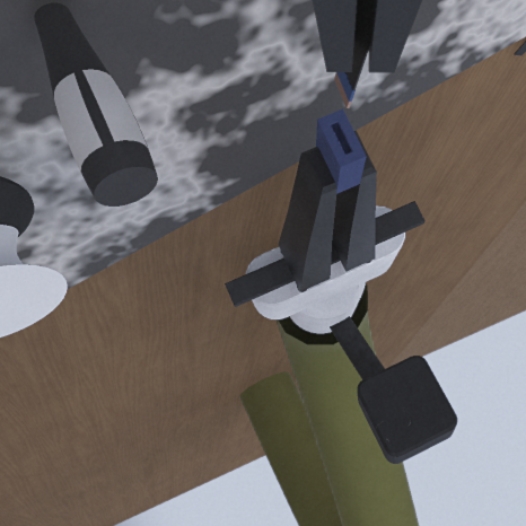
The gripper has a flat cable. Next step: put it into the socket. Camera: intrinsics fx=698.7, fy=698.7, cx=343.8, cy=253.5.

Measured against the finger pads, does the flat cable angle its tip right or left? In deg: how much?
7° left

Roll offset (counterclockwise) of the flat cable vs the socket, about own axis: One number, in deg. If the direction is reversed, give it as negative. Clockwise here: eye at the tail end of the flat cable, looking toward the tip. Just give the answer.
-3

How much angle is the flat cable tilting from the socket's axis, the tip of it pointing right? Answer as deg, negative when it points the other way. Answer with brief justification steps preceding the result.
Tip at [341, 93]
30 mm back along its center line: [360, 30]
If it were straight, that would be at [349, 27]
The difference has a component of 11.7 px right
At about 4.86 px/mm, that's 11.7 / 4.86 = 2.4 mm
Its tail end leans asin(2.4 / 30) = 5° that way, so its tip points left
So: -5

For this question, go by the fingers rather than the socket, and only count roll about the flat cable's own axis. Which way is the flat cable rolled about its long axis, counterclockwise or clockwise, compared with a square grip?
Counterclockwise

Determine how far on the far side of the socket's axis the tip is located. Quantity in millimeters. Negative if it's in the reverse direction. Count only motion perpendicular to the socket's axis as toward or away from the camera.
1.8

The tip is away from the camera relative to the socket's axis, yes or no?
Yes

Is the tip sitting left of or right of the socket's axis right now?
Left
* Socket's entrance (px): [341, 137]
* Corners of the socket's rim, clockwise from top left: [331, 124], [337, 121], [352, 151], [345, 153]
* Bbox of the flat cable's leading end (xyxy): [334, 78, 349, 108]
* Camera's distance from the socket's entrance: 19.8 cm
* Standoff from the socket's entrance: 23.3 mm
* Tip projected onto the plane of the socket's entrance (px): [337, 131]
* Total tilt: 5°
